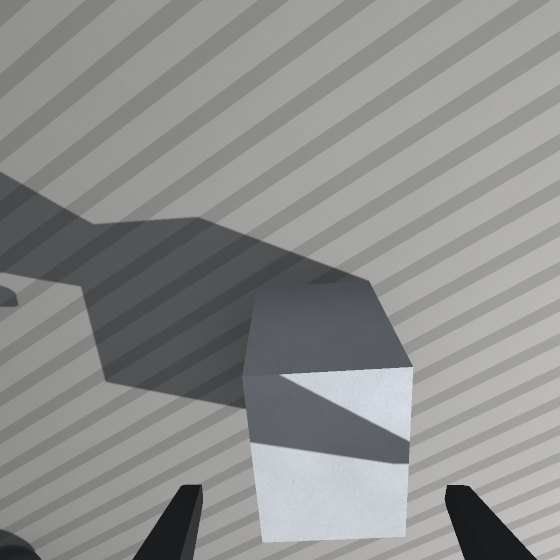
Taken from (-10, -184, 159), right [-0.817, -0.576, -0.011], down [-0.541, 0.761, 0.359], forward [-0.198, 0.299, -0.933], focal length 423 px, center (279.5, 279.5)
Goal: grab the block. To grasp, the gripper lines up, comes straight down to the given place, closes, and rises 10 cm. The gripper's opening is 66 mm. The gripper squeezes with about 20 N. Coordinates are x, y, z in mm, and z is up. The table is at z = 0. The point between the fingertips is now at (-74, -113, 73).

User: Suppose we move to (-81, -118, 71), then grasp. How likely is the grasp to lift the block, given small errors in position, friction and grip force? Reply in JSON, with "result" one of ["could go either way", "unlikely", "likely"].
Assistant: {"result": "unlikely"}
